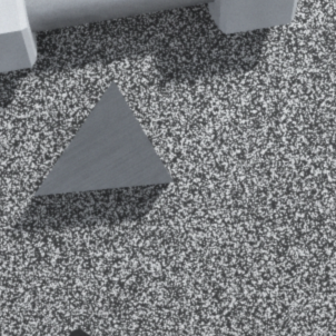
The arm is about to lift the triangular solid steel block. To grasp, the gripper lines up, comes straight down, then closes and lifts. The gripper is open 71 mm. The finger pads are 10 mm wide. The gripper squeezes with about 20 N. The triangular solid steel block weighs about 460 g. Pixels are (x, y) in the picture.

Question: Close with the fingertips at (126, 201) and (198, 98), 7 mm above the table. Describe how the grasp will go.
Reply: It slips out of the fingers as they lift.
